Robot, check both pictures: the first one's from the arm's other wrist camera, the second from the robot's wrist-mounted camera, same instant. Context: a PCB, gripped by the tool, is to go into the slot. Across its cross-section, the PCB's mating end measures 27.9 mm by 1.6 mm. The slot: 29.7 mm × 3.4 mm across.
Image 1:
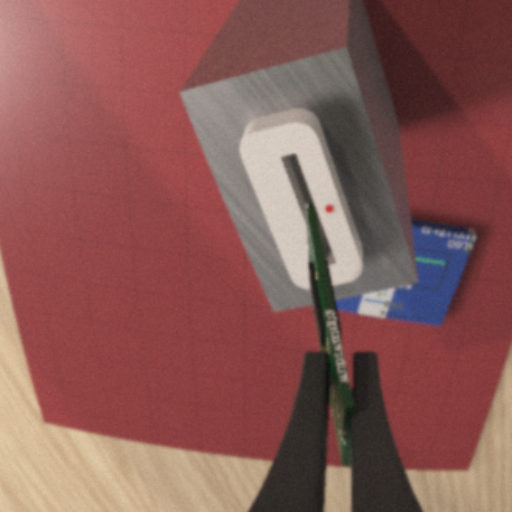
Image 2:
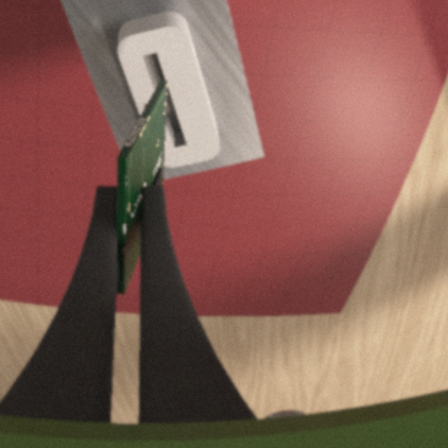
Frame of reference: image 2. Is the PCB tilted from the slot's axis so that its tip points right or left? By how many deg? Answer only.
Right, 10°

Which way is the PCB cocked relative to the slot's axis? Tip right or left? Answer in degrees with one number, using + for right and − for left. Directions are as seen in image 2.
10

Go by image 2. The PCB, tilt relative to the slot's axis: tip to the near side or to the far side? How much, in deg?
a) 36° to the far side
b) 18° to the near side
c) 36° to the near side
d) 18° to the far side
d

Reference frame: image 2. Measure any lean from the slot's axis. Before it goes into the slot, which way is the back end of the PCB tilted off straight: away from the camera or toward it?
The back end is tilted 18° toward the camera.

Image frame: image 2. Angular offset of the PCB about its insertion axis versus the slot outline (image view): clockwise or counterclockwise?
clockwise

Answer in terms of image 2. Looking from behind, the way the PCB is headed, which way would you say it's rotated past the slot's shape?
Clockwise.

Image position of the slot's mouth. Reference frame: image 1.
(309, 212)

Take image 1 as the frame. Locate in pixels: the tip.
(311, 247)

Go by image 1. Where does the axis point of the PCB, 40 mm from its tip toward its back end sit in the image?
(345, 429)

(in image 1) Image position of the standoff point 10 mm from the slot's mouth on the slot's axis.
(306, 238)

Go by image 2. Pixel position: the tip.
(161, 137)

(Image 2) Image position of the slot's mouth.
(166, 102)

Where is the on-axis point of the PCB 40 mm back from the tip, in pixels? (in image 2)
(123, 224)

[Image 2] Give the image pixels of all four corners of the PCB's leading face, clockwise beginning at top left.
(160, 79), (167, 80), (163, 190), (156, 190)

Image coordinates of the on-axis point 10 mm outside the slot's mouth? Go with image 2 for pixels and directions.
(167, 128)

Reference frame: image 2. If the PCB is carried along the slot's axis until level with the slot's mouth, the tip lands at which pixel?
(160, 103)

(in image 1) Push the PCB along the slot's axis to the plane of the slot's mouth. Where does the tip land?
(315, 212)
